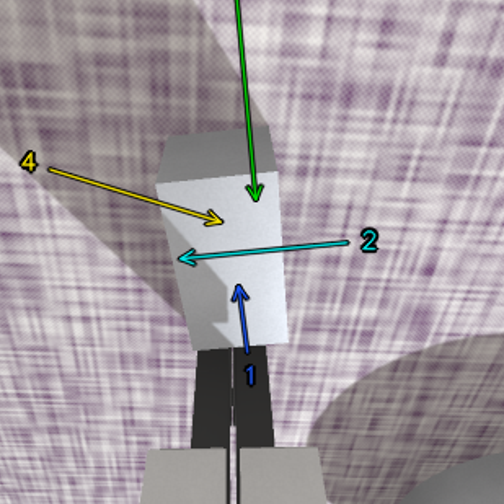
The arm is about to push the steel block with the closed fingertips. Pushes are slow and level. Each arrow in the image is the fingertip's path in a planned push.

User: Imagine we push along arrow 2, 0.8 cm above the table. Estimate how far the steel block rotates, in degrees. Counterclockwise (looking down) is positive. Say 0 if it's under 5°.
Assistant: -60

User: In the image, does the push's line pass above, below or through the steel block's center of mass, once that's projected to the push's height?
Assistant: Below it

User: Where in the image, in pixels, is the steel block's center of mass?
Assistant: (229, 242)

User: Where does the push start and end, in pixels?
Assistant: From (347, 242) to (180, 258)
